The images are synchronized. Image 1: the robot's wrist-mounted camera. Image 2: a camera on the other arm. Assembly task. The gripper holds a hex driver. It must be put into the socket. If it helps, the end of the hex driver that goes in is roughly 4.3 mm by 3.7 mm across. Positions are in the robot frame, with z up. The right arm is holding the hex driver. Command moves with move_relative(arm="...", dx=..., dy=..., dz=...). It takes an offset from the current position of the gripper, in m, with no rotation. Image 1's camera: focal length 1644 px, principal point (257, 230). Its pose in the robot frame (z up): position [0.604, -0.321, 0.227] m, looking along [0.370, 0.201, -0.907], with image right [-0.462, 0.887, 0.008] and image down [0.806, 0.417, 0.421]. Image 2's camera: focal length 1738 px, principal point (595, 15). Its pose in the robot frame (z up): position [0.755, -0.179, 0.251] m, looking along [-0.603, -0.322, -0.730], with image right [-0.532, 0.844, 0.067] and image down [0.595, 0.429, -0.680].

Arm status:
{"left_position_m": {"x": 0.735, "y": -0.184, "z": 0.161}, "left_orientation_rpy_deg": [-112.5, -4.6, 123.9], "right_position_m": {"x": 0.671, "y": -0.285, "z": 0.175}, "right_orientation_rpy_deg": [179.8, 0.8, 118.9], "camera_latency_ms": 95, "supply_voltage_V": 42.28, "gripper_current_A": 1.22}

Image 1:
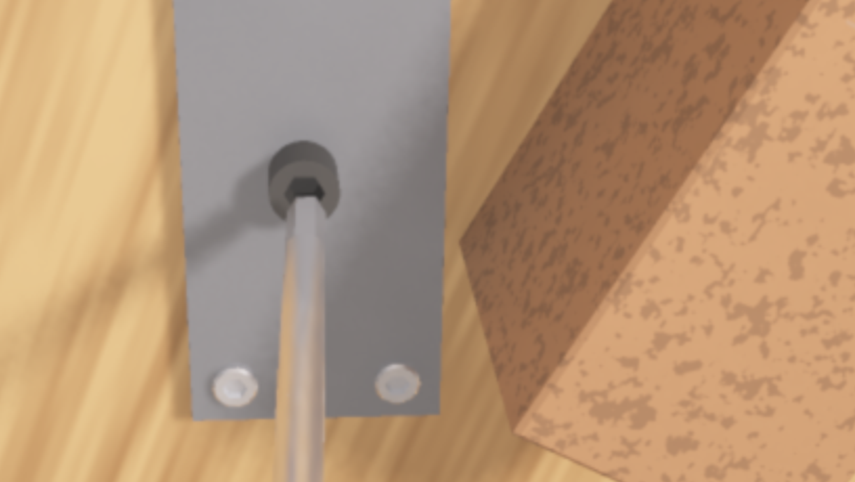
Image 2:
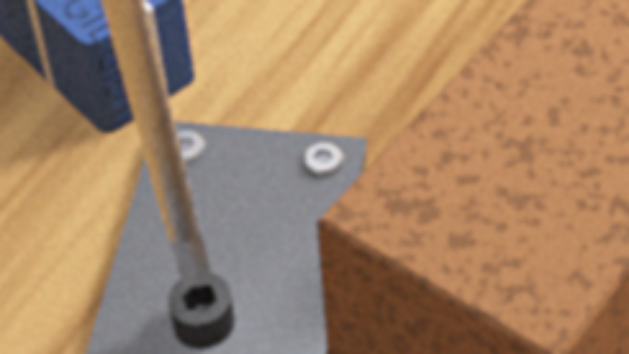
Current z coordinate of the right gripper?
0.175 m

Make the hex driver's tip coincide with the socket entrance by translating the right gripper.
move_relative(arm="right", dx=0.000, dy=0.000, dz=-0.005)

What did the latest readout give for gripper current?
1.22 A
